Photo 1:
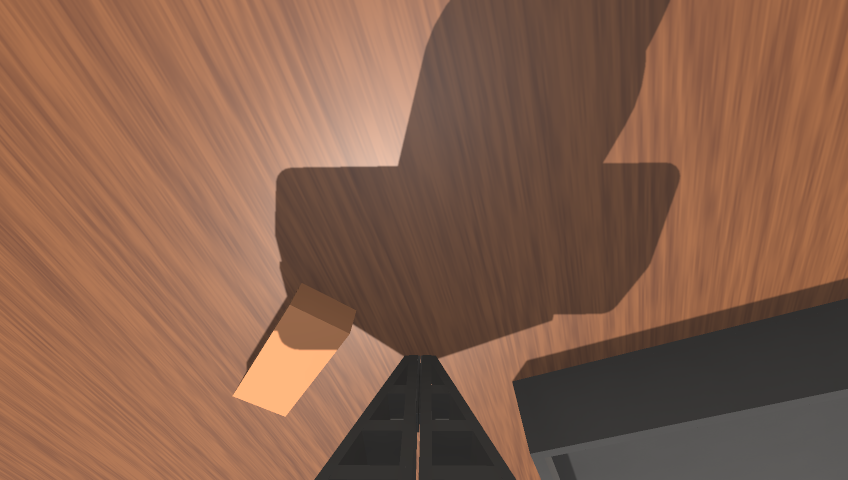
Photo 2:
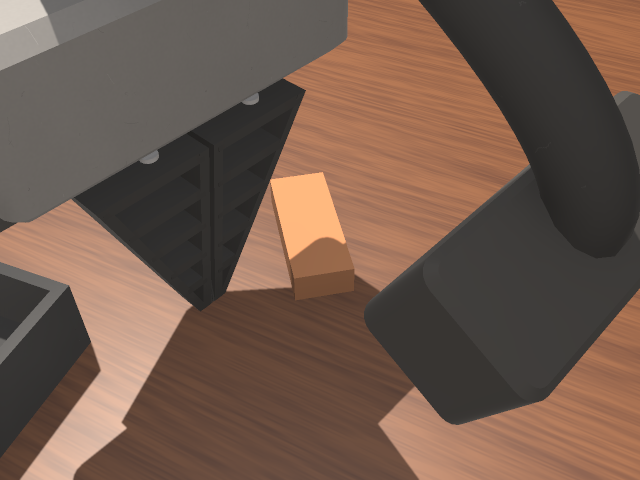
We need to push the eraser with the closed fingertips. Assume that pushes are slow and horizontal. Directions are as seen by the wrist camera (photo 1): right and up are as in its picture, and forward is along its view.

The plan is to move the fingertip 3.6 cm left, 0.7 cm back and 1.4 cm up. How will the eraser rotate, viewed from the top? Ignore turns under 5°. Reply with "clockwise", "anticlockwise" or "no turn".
anticlockwise

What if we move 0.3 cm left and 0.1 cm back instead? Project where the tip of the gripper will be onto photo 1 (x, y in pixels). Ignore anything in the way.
(411, 365)
